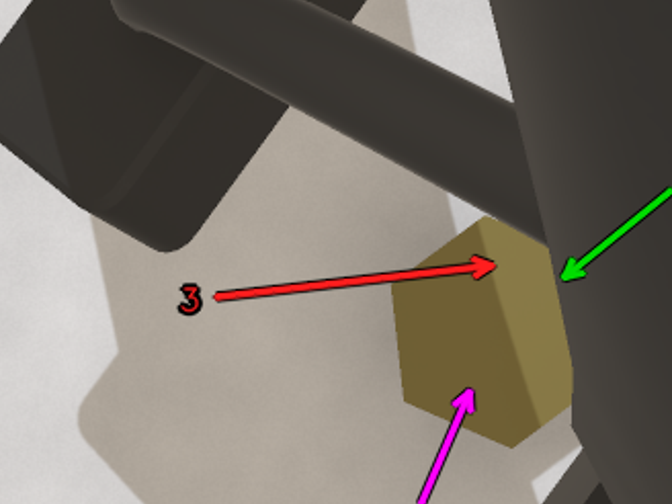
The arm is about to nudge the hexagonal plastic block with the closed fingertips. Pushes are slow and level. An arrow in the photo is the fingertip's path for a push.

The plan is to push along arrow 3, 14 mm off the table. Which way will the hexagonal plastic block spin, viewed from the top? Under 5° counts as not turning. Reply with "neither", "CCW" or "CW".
CW
